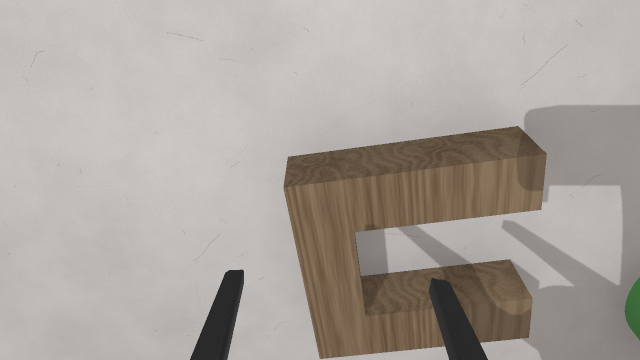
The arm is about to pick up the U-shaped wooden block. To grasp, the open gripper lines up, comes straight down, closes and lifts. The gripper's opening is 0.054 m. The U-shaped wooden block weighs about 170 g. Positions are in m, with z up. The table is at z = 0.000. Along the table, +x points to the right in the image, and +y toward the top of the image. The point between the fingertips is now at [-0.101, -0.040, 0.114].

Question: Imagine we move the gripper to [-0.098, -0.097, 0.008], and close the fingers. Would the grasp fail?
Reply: No.
